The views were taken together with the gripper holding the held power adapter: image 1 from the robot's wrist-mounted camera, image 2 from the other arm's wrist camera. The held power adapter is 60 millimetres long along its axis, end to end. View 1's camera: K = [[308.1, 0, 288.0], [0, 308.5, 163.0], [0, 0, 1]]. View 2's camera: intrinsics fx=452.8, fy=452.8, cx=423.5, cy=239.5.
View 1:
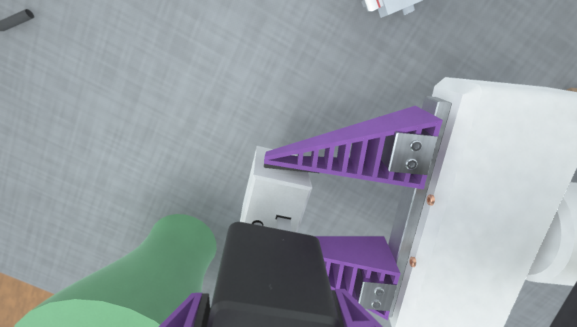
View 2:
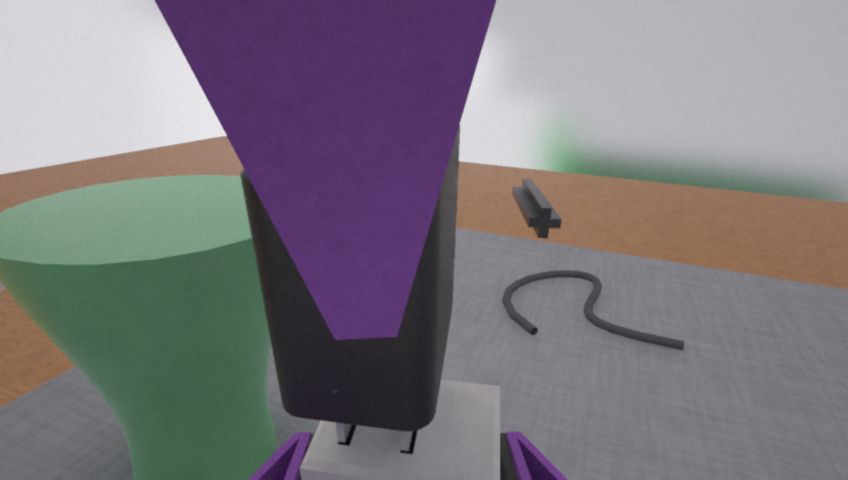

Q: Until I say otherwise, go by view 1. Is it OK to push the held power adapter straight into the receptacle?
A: Yes. It's lined up and straight, so guide it straight in.
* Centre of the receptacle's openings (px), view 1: (269, 227)
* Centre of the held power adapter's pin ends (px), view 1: (269, 228)
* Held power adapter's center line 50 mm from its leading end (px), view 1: (270, 317)
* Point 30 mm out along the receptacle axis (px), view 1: (269, 272)
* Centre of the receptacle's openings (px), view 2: (384, 414)
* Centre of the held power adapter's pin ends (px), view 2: (382, 414)
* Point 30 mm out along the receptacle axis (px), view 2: (379, 296)
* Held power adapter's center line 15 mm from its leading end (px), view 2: (379, 359)
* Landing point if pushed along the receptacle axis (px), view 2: (382, 414)
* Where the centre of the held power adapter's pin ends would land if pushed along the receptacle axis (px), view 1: (269, 228)

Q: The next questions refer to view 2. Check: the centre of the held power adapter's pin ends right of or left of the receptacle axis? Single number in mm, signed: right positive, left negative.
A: -0.5
